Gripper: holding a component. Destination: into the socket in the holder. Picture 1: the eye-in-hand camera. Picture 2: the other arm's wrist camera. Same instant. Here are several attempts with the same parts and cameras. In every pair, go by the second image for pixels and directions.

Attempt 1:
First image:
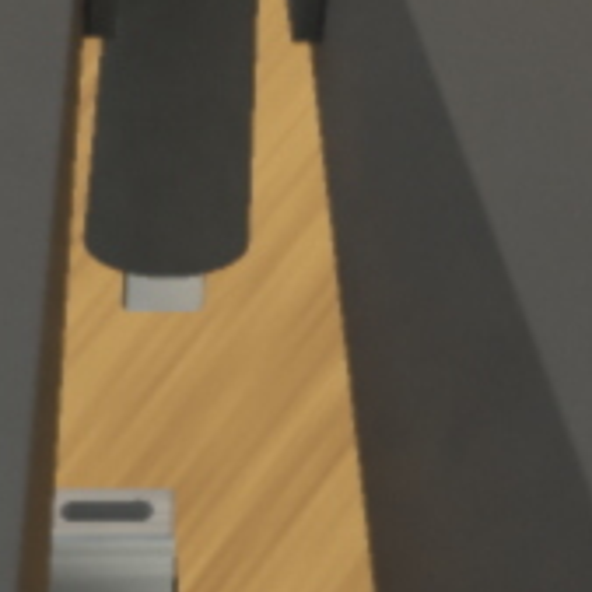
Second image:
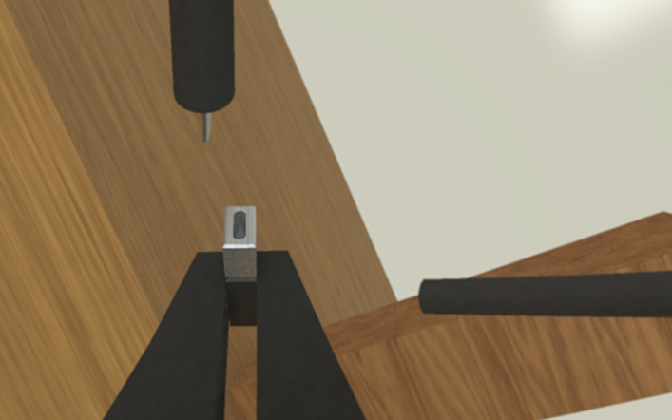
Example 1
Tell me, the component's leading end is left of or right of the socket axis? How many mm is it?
4 mm left

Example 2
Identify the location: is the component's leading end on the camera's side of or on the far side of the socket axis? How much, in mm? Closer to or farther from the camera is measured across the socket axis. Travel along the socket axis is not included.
4 mm to the far side
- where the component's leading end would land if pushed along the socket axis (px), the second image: [214, 212]

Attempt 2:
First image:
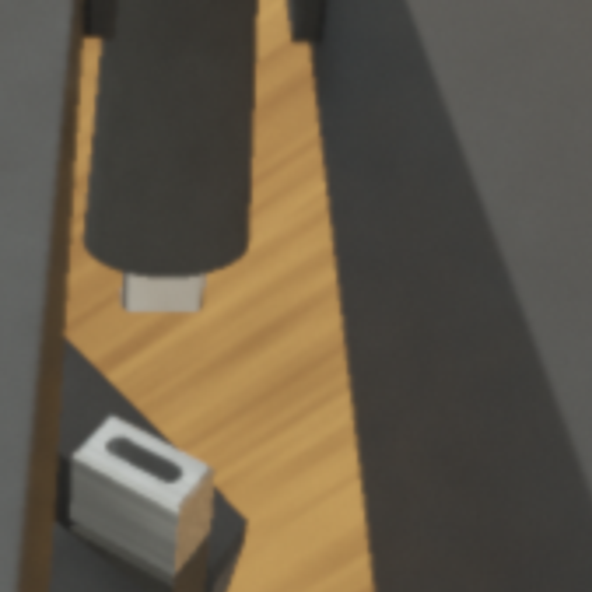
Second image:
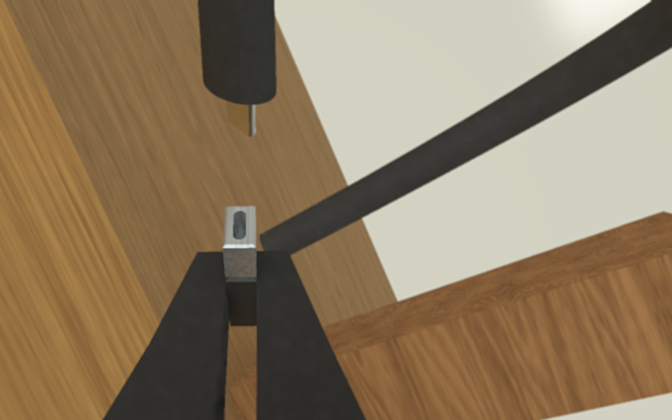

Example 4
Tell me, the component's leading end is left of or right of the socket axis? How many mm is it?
1 mm right

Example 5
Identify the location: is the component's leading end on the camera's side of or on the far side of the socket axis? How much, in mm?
1 mm to the far side
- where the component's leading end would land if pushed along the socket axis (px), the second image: [245, 219]

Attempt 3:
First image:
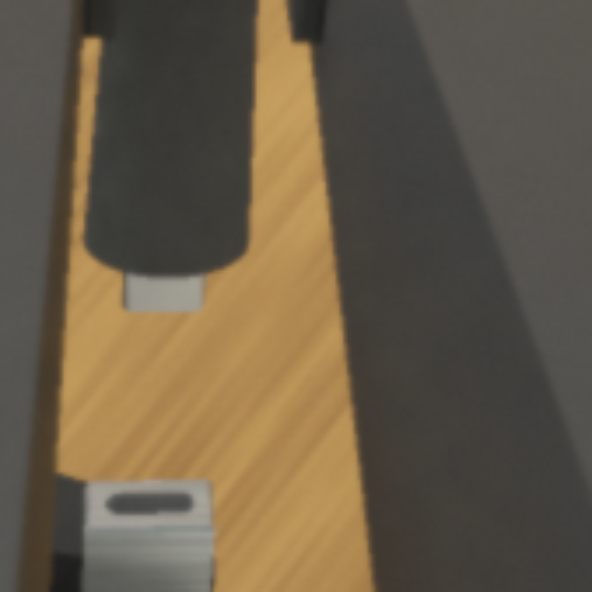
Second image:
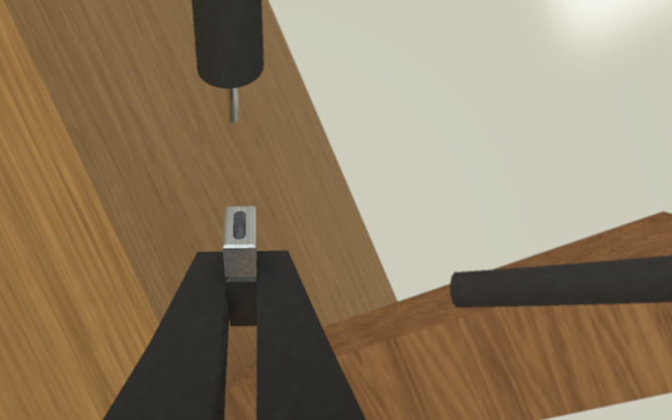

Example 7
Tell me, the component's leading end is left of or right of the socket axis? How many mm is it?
0 mm

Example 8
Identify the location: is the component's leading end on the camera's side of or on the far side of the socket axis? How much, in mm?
0 mm
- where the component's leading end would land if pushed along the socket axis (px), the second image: [239, 224]
